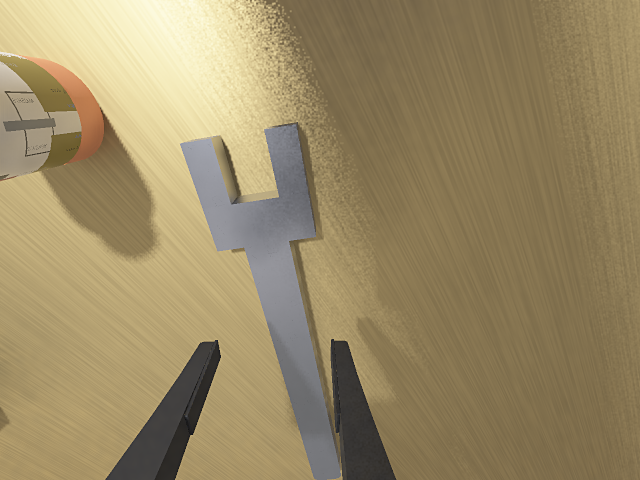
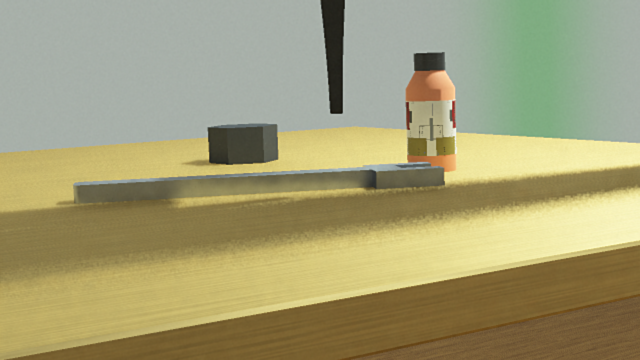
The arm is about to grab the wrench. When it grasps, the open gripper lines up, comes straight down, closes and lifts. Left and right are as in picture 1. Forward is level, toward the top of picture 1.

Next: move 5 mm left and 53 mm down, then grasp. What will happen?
It swings in the fingers, since they grip too far from its center of mass.

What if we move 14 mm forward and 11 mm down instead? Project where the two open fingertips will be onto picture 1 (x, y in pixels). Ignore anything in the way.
[222, 304] and [329, 303]

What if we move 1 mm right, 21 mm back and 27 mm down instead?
[242, 338] and [328, 337]

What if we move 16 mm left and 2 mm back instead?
[182, 352] and [293, 351]

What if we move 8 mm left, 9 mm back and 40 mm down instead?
[228, 304] and [312, 304]
